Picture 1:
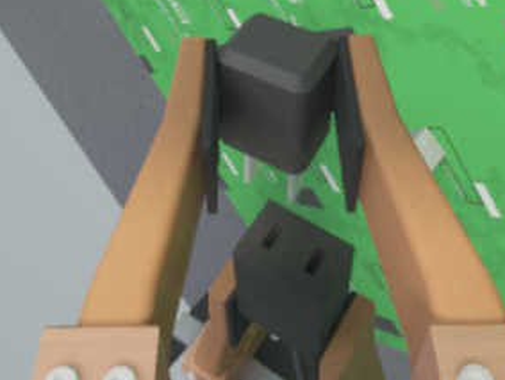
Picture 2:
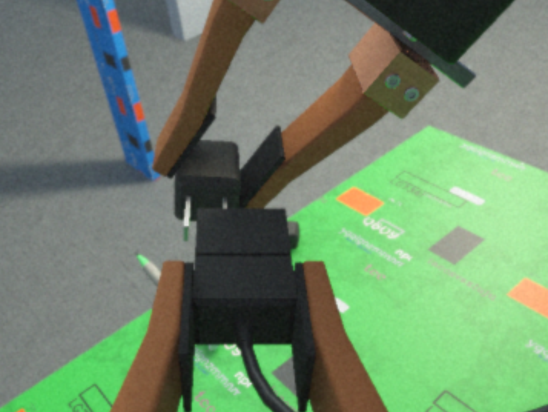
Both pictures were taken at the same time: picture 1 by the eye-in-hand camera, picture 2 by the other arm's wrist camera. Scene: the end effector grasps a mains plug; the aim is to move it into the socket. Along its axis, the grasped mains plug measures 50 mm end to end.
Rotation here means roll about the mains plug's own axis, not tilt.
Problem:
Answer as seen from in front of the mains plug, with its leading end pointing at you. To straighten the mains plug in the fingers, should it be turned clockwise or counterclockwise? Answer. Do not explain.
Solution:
Clockwise
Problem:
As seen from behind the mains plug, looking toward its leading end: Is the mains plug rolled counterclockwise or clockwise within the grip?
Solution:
Clockwise
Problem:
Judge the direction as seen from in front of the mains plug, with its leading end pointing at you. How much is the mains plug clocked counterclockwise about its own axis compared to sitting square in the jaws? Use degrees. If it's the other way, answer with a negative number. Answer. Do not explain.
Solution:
30
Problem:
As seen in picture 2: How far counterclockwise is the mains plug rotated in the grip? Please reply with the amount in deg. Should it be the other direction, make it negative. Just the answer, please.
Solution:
30
